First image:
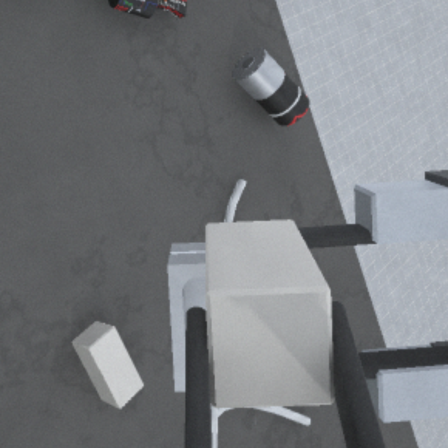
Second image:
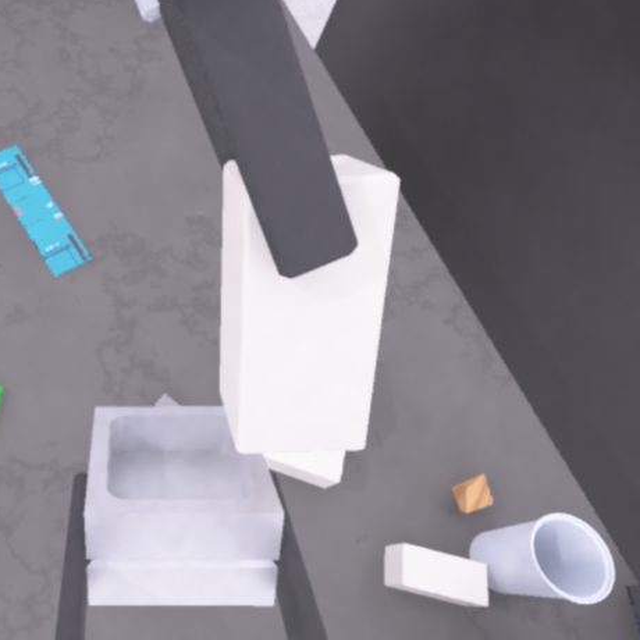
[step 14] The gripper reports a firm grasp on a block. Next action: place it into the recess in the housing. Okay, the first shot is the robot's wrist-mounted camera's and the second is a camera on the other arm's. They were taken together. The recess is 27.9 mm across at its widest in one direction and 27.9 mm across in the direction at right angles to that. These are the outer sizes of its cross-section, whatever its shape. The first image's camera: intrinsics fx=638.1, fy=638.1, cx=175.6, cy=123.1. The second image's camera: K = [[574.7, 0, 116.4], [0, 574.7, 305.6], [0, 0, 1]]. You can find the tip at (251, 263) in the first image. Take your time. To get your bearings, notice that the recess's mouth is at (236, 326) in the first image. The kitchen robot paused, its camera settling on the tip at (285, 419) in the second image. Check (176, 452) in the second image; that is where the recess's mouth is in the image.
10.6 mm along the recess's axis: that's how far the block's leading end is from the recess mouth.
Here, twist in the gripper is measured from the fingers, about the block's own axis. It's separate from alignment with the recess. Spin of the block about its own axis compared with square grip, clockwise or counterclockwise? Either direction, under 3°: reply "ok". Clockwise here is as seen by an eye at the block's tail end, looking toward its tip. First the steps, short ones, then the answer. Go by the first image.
Across its tip, its midline runs from (210, 265) to (292, 261)
Square in the fingers, that would run from (210, 265) to (292, 261)
So it's rolled about 0°
=> ok
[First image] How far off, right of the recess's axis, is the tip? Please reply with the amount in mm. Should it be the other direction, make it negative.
6.5
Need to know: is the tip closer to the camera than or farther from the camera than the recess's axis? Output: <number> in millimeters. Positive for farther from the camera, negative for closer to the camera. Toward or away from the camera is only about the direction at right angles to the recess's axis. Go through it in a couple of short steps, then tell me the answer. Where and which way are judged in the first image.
The first image: tip at (251, 263), recess at (236, 326)
The second image: tip at (285, 419), recess at (176, 452)
Let g be the gap along the axis, d the offset away from the first image's camera, and s the offset to the right in the first image
s ≈ 6.5 mm
In the first image it looks -14.4 mm out along the axis: 0.37 g + 0.93 d - 0.05 s = -14.4
In the second image it looks 7.1 mm out along the axis: 0.81 g - 0.12 d - 0.58 s = 7.1
Solving: g = 10.6 mm, d = -19.3 mm
=> -19.3
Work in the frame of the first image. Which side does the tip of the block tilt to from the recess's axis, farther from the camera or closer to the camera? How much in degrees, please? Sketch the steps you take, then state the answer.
Tip at (251, 263)
30 mm back along its center line: (261, 311)
If it were straight, that would be at (261, 306)
The difference has a component of 4.7 px farther from the camera
At about 4.83 px/mm, that's 4.7 / 4.83 = 1.0 mm
Its tail end leans asin(1.0 / 30) = 2° that way, so its tip points closer to the camera
=> Closer, 2°
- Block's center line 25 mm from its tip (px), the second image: (293, 296)
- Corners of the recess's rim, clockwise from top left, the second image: (110, 415), (233, 414), (259, 499), (105, 499)
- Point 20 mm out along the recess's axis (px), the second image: (178, 365)
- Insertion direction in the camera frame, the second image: [0.02, 0.93, 0.37]
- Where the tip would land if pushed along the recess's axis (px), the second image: (280, 465)
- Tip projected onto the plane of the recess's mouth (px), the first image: (248, 252)
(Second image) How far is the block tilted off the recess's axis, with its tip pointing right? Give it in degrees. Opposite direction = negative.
2
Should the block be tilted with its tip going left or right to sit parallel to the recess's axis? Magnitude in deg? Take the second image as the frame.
Left, 2°
